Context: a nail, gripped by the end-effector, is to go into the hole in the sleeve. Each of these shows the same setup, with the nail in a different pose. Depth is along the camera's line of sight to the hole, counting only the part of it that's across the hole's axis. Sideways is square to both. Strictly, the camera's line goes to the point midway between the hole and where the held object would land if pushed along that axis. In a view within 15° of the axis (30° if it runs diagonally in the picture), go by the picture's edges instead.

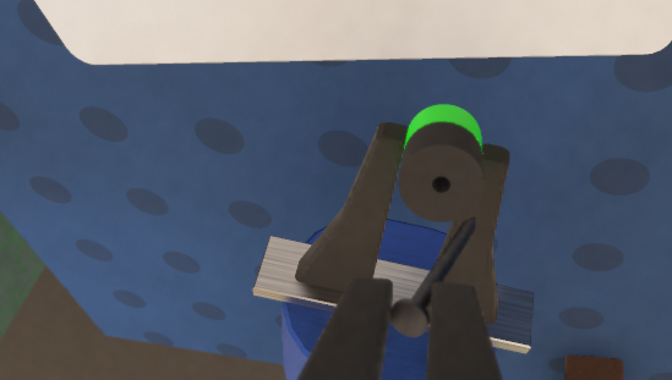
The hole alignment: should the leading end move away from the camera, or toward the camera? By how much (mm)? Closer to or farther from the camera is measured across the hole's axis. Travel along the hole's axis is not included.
2 mm toward
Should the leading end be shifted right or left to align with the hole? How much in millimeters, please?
6 mm left
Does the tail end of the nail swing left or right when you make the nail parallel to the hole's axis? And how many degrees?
17.2° right
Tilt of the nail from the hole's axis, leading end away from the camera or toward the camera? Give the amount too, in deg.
1.4° away
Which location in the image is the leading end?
(474, 217)
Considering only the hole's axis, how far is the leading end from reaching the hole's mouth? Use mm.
10 mm

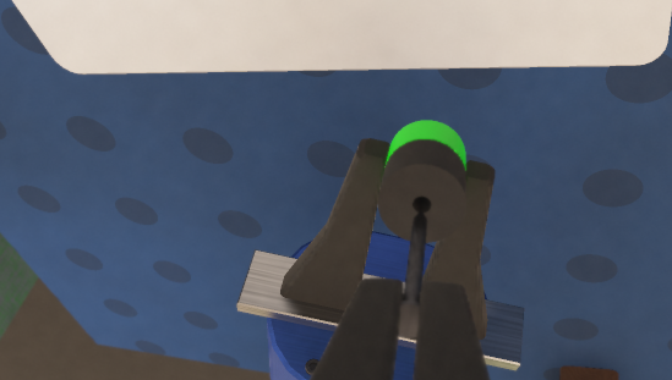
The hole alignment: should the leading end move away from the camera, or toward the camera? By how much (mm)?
0 mm
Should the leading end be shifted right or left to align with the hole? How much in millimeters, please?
0 mm
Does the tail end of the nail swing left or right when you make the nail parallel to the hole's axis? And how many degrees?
0.0°
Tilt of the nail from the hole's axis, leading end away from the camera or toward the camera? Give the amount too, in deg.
0.0°
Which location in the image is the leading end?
(421, 211)
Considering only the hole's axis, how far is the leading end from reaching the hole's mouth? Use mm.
3 mm

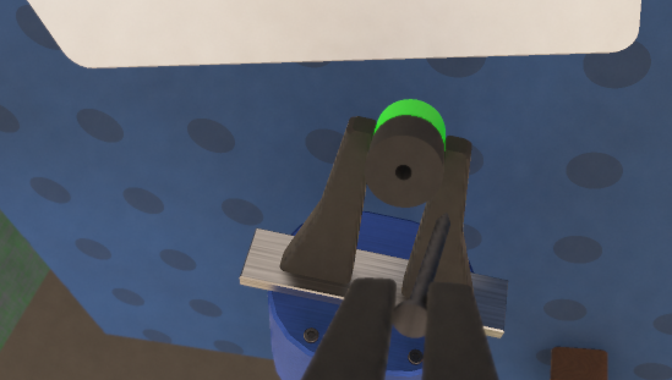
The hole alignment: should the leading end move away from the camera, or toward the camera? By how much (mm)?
1 mm away
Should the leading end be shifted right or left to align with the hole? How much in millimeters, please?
9 mm left
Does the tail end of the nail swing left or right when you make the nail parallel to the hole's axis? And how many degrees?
7.4° right
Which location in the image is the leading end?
(446, 213)
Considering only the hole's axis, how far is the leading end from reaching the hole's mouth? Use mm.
19 mm

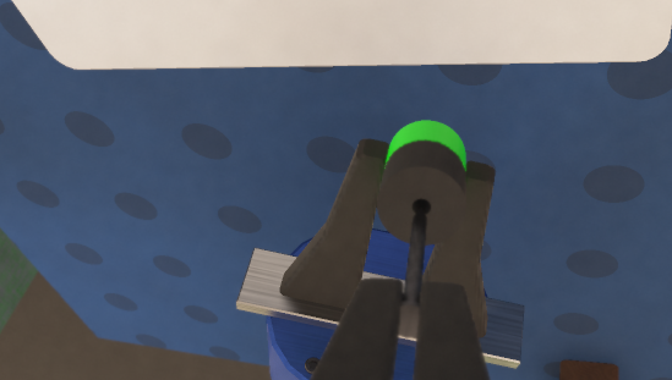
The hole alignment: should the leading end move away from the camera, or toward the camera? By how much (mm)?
0 mm
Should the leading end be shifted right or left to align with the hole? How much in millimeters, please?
0 mm
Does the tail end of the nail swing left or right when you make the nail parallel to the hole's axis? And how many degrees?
0.1° left
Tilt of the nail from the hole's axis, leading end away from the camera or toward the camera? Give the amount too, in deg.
0.1° toward
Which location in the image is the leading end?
(421, 209)
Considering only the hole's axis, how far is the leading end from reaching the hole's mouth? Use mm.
1 mm

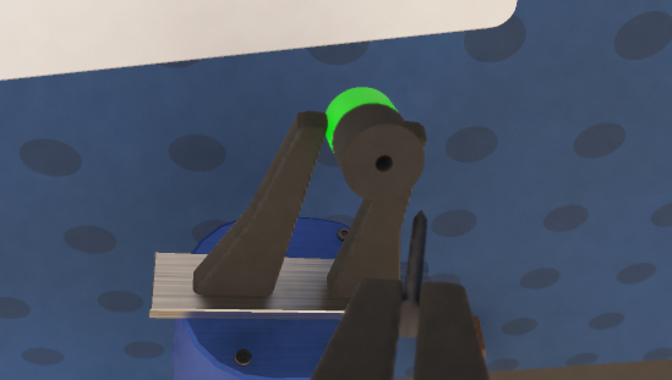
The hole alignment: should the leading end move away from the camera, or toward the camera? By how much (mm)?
5 mm toward
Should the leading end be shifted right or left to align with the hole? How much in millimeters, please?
1 mm left
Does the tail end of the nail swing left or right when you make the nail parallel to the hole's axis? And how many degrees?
16.6° right
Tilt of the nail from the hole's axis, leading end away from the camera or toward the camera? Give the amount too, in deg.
9.8° away
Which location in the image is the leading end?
(421, 211)
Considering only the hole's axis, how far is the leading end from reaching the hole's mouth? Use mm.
14 mm

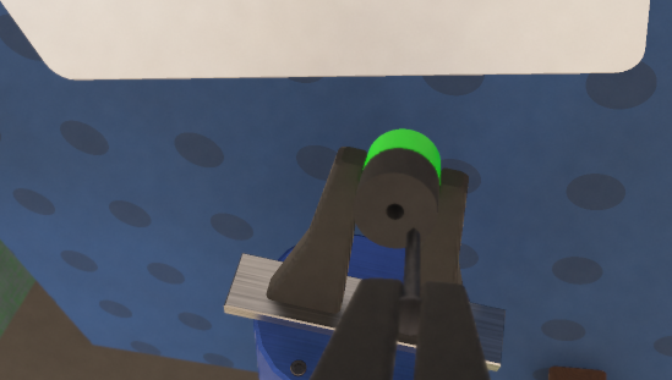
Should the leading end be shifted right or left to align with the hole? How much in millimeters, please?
4 mm left
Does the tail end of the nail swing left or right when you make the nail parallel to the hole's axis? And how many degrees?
1.6° left
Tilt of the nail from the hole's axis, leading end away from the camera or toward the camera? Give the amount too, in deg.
7.7° away
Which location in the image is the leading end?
(413, 228)
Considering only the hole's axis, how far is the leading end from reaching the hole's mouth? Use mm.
6 mm

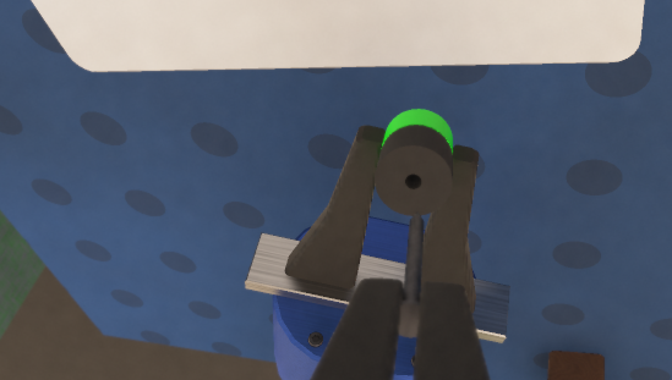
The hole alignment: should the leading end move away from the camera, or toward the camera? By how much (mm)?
4 mm away
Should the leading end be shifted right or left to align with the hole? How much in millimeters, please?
2 mm left
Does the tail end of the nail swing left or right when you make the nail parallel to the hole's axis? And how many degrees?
1.0° left
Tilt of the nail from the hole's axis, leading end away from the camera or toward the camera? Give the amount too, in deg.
0.7° away
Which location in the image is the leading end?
(417, 212)
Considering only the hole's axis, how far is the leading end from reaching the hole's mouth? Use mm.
21 mm

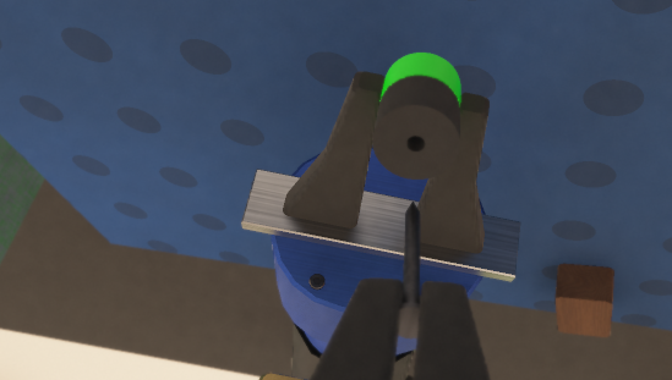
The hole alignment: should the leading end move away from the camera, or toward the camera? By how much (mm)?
6 mm toward
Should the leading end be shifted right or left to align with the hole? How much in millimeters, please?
1 mm left
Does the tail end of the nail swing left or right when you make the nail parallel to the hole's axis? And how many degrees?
2.6° left
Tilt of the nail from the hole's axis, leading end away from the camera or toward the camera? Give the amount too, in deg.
6.3° away
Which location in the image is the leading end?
(413, 202)
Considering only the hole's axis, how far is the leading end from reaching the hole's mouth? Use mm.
11 mm
